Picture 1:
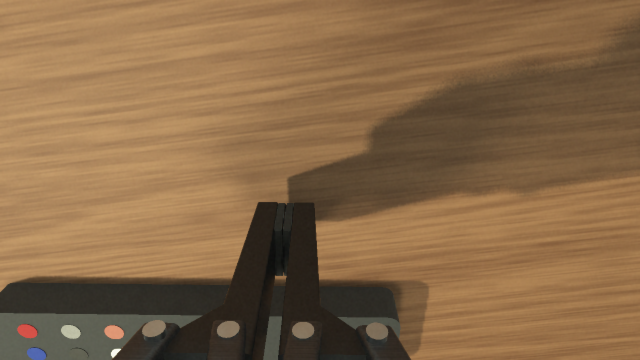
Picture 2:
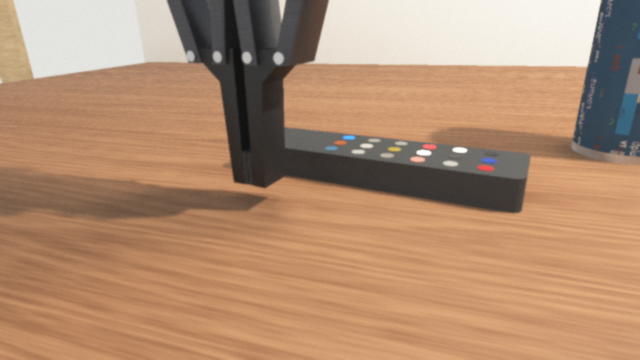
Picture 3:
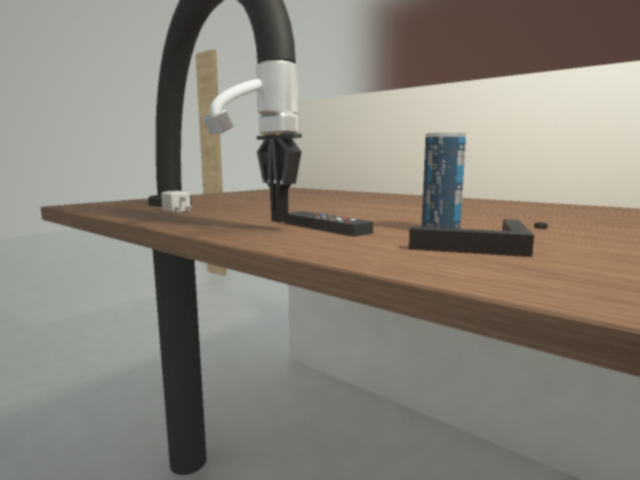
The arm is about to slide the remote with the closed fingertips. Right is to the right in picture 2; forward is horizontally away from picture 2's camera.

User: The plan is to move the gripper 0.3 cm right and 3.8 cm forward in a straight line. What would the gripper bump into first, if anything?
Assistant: The remote
